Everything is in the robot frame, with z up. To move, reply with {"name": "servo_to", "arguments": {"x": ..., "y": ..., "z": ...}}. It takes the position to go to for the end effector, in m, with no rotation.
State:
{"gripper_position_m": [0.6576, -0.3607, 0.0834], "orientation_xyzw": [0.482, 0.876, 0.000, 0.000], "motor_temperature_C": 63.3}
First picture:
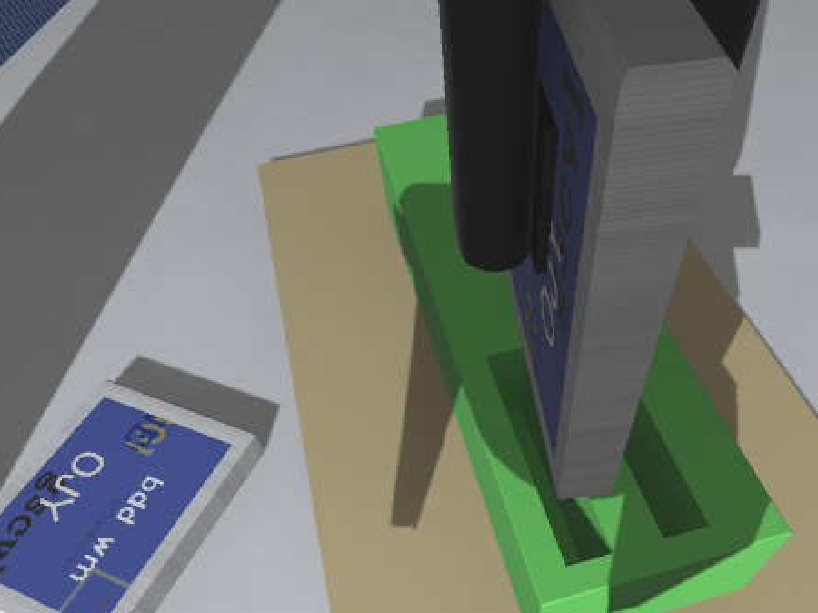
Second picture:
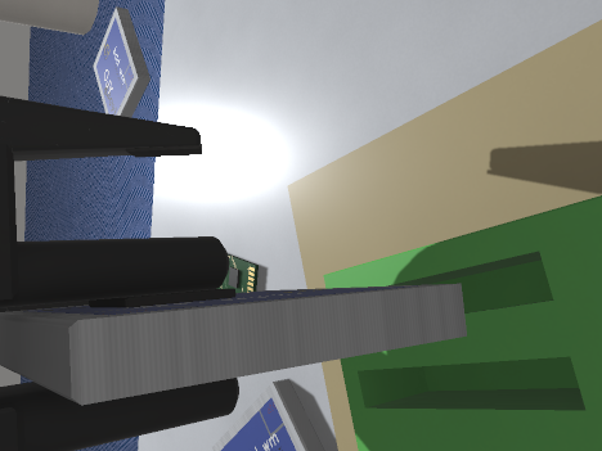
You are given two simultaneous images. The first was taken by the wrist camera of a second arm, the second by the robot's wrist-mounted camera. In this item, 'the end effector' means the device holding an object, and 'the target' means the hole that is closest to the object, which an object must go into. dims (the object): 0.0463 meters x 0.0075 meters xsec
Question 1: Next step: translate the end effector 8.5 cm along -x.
{"name": "servo_to", "arguments": {"x": 0.5726, "y": -0.3607, "z": 0.0834}}

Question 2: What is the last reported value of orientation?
[0.482, 0.876, 0.000, 0.000]
